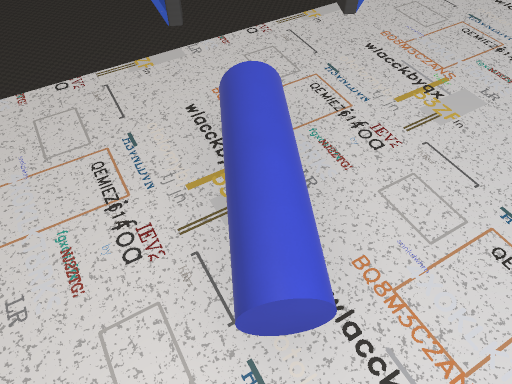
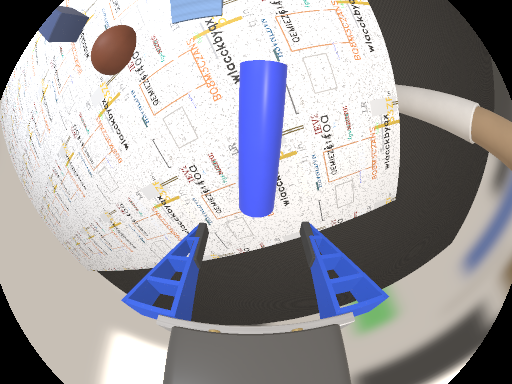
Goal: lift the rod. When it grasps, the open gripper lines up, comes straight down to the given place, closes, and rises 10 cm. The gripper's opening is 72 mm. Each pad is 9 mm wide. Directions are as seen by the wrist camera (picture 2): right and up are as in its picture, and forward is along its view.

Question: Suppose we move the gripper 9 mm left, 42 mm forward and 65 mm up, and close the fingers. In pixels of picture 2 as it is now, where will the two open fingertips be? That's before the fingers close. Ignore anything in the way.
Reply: (211, 155) and (281, 154)

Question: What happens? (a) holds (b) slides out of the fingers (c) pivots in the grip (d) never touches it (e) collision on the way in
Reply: a
